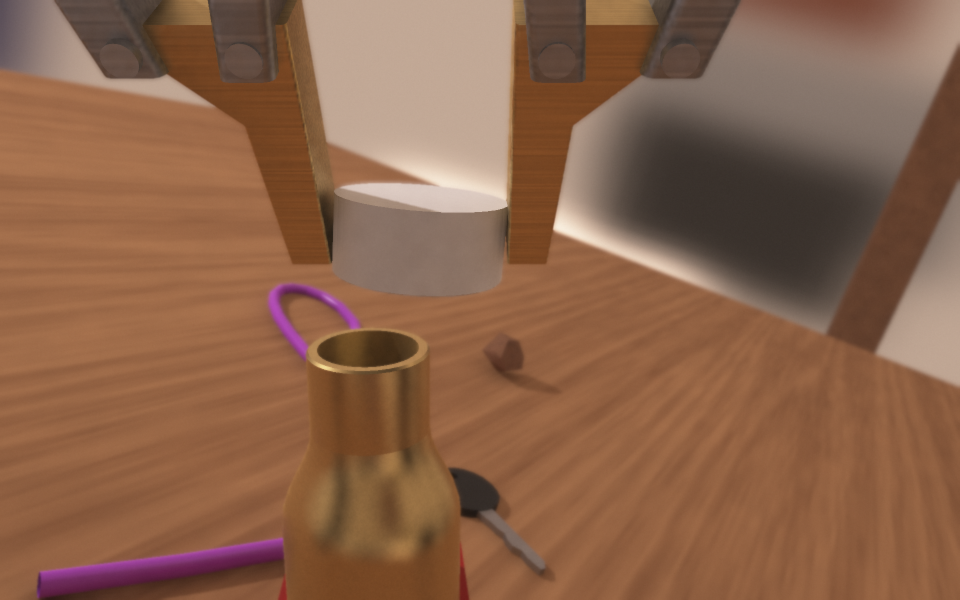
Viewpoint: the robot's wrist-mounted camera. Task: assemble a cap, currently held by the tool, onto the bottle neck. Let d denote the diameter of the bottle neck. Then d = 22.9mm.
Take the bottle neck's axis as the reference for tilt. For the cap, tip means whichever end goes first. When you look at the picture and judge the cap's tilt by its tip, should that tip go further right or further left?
The tip should go further right.

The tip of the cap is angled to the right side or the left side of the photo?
It is angled to the left side.

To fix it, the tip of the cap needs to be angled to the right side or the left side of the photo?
It needs to be angled to the right side.

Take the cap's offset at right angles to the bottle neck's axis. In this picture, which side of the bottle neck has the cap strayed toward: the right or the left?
It has strayed toward the right.

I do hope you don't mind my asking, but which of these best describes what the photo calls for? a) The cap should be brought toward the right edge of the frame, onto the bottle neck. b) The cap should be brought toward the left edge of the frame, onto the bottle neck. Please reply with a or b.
b

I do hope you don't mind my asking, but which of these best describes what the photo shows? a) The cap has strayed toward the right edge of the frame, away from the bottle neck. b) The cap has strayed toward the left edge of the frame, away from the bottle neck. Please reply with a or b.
a

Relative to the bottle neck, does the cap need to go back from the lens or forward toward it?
Back from the lens, 12.2 mm.

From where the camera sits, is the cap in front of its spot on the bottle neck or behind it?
in front
